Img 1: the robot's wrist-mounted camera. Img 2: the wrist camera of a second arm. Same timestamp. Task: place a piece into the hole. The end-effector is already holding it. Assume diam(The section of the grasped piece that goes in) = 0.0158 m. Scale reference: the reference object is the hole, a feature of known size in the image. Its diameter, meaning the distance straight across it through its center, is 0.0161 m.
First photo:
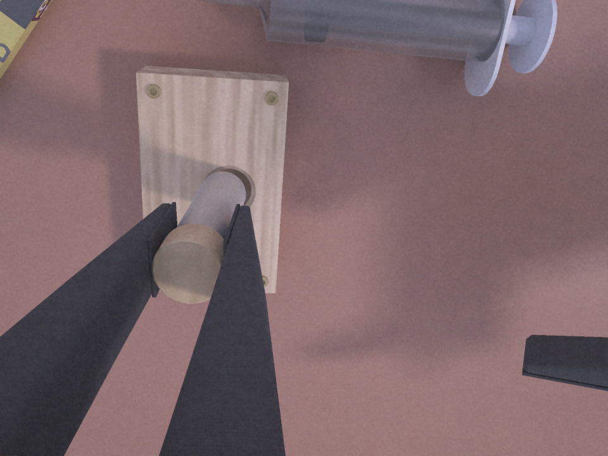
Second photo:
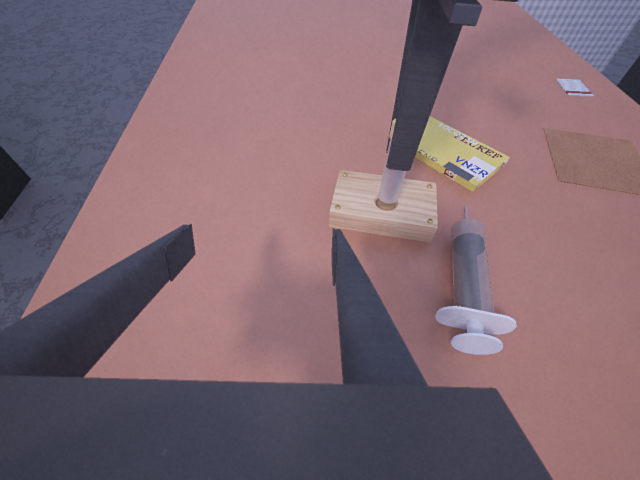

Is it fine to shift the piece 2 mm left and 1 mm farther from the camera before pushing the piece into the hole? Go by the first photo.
Not yet. That move goes the wrong way. Tilt the piece's rear end 6° right, pivoting on its leading end. Shift the piece 2 mm right and 1 mm farther from the camera. Then guide it straight in.

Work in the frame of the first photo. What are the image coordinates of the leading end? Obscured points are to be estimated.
[223, 192]

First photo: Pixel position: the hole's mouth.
[228, 191]

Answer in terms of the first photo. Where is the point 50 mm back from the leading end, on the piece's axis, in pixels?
[196, 252]

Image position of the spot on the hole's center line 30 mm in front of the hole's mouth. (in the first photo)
[225, 224]

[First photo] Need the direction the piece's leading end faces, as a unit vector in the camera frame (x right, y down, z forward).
[0.00, -0.39, 0.92]

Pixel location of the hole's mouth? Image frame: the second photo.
[386, 201]

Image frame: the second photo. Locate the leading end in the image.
[387, 197]

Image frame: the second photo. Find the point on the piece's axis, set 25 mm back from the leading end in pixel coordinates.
[394, 171]

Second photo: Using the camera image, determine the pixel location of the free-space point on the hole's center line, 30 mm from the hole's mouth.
[393, 172]

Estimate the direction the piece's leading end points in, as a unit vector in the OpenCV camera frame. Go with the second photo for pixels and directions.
[-0.04, 0.68, 0.73]

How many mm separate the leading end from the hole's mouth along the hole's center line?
3 mm

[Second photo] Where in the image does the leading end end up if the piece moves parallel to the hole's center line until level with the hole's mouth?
[387, 200]

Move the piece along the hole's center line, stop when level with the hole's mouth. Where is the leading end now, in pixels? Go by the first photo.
[224, 189]
